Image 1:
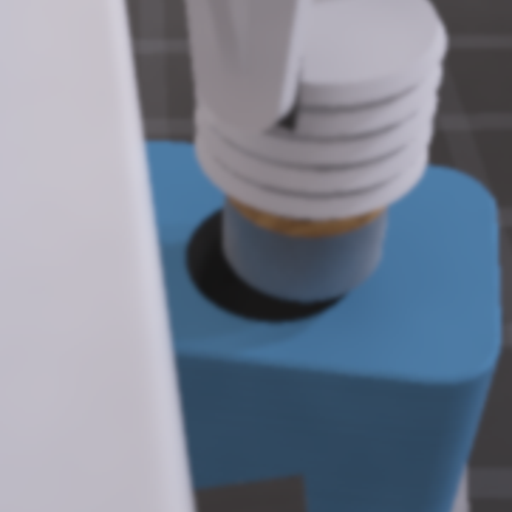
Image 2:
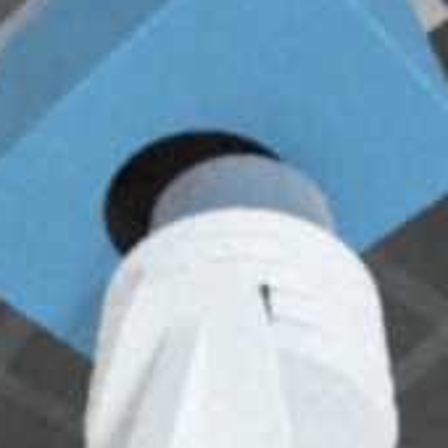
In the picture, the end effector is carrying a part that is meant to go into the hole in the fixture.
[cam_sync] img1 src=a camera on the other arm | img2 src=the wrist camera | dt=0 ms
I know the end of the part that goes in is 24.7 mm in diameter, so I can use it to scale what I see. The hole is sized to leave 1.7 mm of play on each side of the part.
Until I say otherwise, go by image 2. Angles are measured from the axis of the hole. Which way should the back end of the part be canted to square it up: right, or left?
It should be canted right.
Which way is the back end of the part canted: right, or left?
It's canted left.
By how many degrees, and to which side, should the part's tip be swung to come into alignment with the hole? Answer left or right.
3 degrees, left
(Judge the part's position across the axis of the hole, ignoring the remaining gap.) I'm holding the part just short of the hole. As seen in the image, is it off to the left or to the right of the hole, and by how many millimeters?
To the right, 5.3 mm
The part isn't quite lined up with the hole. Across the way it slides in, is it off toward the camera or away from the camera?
toward
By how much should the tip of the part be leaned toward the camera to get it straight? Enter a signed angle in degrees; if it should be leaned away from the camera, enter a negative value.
3°
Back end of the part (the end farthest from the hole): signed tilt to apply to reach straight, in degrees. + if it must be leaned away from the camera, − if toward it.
3°
